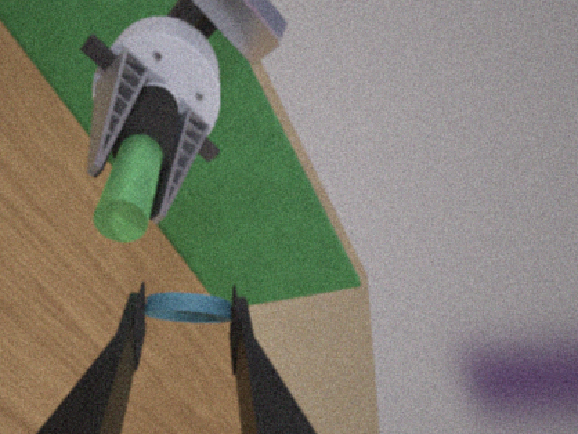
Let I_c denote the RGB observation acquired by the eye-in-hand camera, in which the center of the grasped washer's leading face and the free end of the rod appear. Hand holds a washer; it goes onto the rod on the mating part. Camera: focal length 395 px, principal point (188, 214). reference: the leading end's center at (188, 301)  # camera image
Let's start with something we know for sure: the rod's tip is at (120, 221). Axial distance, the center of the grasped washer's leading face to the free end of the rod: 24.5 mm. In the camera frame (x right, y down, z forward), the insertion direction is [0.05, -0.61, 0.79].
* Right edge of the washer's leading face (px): (230, 304)
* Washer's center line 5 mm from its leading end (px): (187, 315)
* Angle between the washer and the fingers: 46 deg
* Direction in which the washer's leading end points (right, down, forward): [0.07, -0.92, 0.37]
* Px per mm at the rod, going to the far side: 2.0
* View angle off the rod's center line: 40 deg
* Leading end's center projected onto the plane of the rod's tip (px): (191, 252)
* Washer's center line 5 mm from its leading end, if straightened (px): (187, 312)

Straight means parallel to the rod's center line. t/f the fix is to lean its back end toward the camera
true

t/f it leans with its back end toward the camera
false

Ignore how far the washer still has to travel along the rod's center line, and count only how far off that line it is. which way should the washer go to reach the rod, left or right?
left

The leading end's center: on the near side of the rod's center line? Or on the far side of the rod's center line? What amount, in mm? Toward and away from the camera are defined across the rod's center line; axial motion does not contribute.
Far side, 9.5 mm

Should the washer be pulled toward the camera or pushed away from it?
pulled

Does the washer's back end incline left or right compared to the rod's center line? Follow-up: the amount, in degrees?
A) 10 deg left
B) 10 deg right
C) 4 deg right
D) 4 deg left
C

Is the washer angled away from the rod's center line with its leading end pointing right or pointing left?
Left
